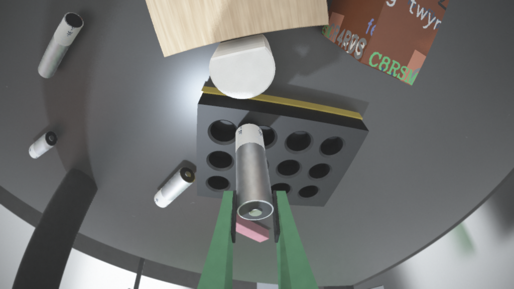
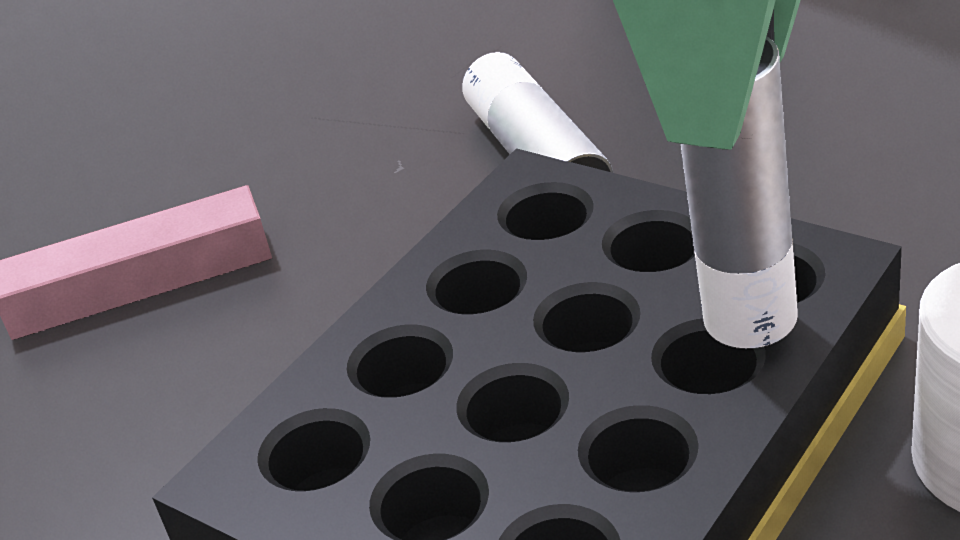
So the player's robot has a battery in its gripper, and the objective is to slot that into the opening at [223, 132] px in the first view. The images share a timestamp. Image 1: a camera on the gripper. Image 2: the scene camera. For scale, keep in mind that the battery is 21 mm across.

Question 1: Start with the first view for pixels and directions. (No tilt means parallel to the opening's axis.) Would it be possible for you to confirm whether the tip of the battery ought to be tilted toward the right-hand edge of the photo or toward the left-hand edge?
It ought to be tilted toward the right-hand edge.

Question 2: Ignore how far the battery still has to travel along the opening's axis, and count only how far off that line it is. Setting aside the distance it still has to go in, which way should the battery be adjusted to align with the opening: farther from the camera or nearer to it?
Farther

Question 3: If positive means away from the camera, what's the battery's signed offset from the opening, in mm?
-3.8 mm

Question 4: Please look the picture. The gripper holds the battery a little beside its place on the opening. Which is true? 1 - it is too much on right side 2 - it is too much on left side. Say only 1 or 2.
1
